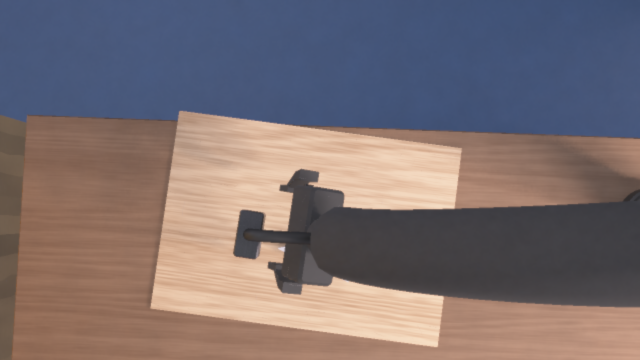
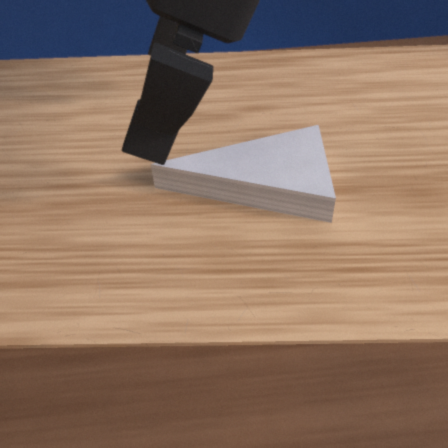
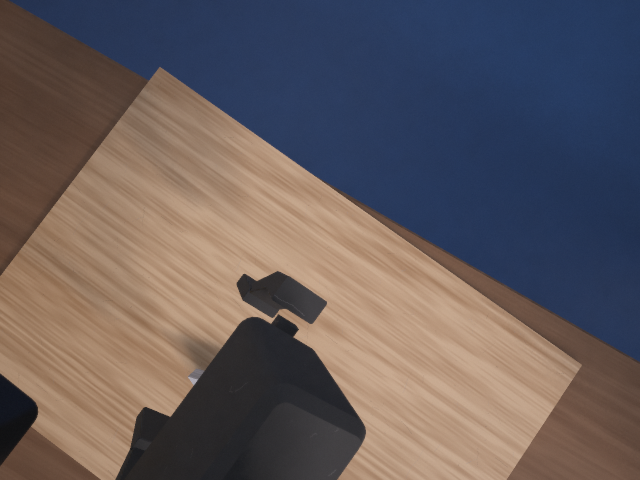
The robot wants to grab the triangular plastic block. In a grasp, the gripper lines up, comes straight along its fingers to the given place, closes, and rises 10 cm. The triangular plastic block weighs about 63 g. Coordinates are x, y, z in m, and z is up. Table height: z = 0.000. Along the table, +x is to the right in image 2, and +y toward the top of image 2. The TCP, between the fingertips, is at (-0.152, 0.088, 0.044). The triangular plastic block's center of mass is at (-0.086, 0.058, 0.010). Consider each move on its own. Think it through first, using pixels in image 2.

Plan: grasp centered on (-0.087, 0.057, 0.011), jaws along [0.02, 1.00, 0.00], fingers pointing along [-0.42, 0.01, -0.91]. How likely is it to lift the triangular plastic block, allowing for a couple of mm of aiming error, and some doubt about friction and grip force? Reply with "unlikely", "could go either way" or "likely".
Open fingertips: (268, 229) and (262, 125)
Their height above the table: 0.011 m
Way in: clear.
The fingers overlap it by 0.014 m from their tips.
Width at the pads: 0.055 m
Once gripped, the pads press on it about 20° from head-on.
Weight: about 63 g
Center of mass: (267, 172)
The pads can hold that.
Answer: likely

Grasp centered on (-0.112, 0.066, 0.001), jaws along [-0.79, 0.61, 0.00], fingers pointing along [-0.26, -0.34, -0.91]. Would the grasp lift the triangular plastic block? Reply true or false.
Open fingertips: (168, 148) and (289, 205)
Their height above the table: 0.001 m
Way in: a finger hits the triangular plastic block at (321, 169).
Answer: false
